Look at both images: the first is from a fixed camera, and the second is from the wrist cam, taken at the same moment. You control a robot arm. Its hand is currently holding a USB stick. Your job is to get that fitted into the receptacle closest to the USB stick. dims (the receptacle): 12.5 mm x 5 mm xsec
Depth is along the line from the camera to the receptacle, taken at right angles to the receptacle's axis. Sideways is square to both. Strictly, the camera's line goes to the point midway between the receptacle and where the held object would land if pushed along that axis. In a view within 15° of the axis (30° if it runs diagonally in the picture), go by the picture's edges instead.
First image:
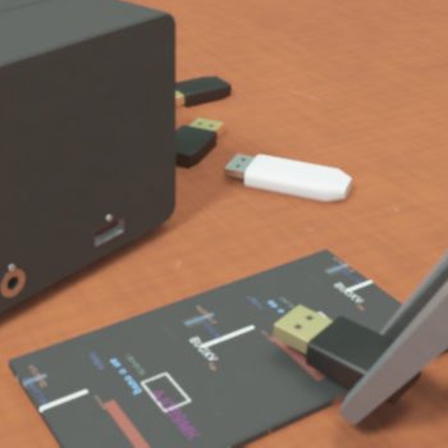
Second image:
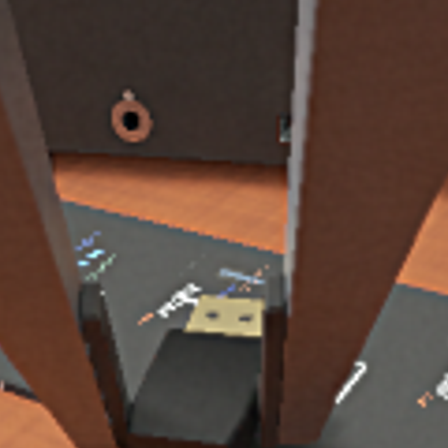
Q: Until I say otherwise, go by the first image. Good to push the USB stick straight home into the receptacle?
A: Yes. It's lined up and straight, so slide it straight in.

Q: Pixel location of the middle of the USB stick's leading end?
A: (286, 320)

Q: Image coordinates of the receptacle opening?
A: (109, 232)

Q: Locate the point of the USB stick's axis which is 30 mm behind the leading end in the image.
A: (382, 368)

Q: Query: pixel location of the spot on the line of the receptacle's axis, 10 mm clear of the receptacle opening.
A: (131, 243)

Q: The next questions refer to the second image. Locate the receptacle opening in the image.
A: (309, 130)

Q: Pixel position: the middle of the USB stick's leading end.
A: (237, 310)

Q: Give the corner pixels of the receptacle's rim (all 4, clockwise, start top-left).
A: (279, 116), (340, 120), (339, 144), (279, 140)

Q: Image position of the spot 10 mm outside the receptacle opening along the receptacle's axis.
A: (301, 151)

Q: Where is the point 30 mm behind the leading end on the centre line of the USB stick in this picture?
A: (191, 423)

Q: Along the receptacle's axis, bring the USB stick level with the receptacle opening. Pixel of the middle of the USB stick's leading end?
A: (309, 131)

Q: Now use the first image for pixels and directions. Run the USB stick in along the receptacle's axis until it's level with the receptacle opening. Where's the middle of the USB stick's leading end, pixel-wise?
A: (109, 232)
